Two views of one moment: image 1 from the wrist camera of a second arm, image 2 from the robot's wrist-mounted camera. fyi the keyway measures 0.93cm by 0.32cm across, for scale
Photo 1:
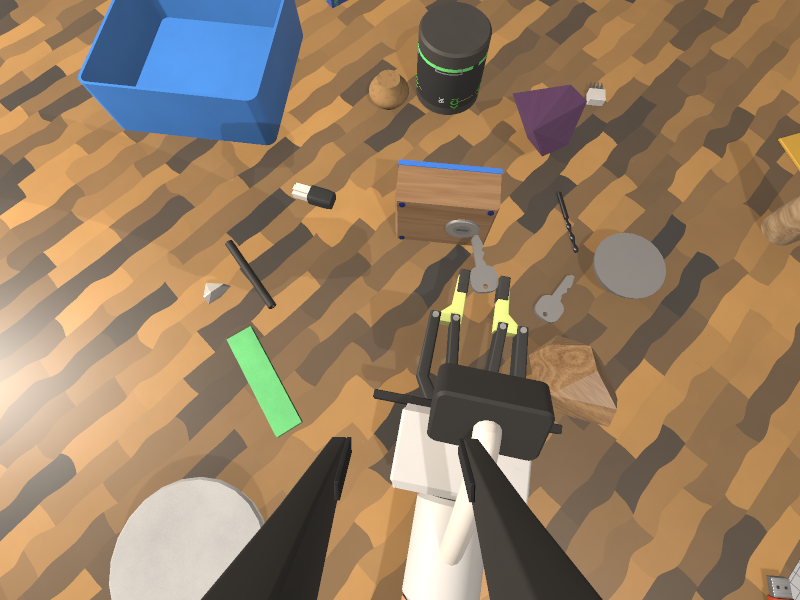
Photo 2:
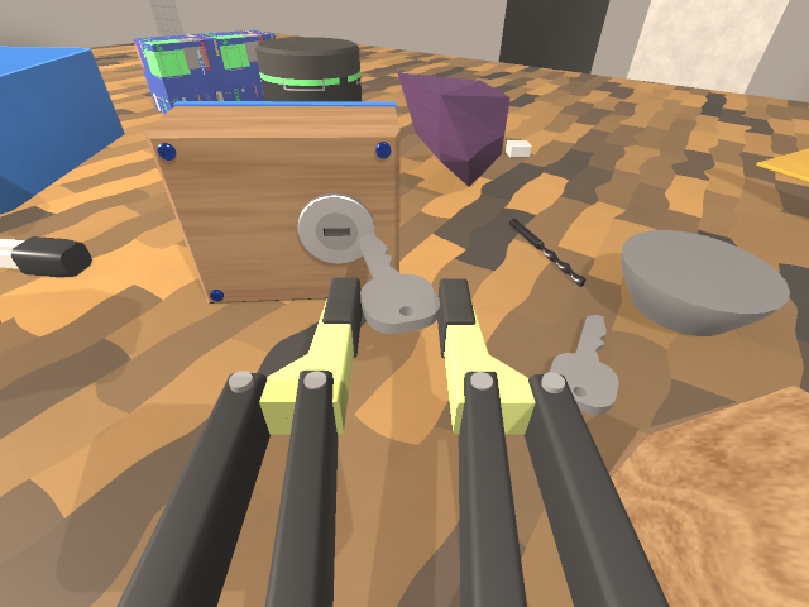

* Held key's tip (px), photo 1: (476, 235)
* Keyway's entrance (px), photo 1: (462, 230)
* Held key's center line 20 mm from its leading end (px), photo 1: (480, 259)
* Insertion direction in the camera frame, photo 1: [0.11, -0.95, 0.30]
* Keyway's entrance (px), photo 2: (336, 232)
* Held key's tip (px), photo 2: (369, 237)
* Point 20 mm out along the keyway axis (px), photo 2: (334, 263)
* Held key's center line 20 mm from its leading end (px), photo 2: (384, 269)
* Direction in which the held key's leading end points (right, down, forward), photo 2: [-0.30, -0.63, 0.72]
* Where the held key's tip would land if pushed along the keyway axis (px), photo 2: (369, 232)
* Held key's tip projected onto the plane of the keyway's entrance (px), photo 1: (476, 232)
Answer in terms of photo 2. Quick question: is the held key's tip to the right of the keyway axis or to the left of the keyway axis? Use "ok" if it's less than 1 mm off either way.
Right
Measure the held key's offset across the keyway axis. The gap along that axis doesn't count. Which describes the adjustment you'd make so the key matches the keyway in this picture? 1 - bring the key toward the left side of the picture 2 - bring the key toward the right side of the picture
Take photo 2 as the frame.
1
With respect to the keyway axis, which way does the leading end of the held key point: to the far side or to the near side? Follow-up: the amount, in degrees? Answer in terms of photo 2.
0 degrees
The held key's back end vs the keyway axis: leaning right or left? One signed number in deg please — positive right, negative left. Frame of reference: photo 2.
+12
